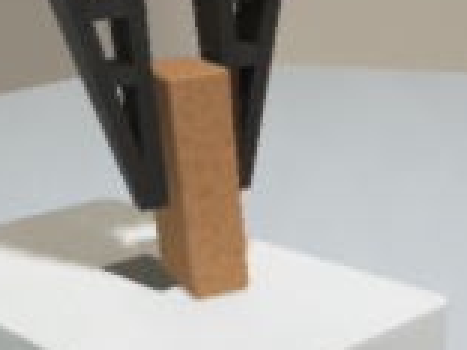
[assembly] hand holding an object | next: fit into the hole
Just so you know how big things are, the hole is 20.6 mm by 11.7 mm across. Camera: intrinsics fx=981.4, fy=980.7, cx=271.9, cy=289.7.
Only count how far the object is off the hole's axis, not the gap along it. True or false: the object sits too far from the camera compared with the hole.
False

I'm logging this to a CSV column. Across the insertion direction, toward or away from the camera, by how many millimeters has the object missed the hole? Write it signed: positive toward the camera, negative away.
6.6

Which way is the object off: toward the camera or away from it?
Toward the camera, 6.6 mm.

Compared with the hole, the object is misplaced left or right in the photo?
Right

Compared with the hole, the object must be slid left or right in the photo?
Left

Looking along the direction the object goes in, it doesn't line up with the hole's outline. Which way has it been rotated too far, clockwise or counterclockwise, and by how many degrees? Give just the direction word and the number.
clockwise 19

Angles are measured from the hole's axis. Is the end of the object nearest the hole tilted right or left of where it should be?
right

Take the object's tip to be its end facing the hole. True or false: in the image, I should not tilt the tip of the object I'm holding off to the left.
False
